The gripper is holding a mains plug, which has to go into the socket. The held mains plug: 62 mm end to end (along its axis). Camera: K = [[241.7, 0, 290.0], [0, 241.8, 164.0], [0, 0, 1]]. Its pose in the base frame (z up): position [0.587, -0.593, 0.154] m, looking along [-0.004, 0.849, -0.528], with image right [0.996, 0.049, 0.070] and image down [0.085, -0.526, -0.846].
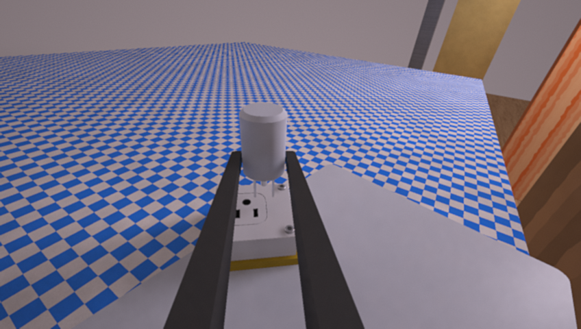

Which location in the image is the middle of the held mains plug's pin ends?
(264, 189)
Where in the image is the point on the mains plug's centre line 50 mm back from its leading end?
(263, 128)
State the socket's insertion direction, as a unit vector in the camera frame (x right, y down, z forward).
[-0.08, 0.80, 0.60]
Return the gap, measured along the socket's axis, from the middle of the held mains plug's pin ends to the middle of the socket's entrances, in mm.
10.7 mm
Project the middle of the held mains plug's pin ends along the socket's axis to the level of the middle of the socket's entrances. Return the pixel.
(263, 200)
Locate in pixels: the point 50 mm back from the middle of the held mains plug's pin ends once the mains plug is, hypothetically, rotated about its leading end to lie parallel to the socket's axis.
(265, 130)
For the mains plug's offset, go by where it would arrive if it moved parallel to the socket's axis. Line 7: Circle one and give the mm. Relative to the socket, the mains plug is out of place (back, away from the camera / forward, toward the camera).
Back, away from the camera, 7.5 mm
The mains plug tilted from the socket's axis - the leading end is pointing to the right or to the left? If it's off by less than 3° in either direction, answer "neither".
neither
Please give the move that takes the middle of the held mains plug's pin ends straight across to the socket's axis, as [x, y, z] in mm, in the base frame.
[-11.2, -9.5, -0.6]
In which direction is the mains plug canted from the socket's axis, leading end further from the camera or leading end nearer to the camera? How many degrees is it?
Nearer, 2.9°
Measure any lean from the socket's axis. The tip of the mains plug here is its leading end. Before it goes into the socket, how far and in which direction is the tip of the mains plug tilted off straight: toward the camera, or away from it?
2.9° toward the camera
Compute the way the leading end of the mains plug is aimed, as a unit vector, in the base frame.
[0.01, 0.04, -1.00]
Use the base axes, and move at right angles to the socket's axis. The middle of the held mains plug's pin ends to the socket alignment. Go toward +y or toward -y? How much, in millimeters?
-y, 9.5 mm
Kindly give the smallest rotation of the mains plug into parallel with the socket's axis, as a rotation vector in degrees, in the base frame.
[3, 2, 0]
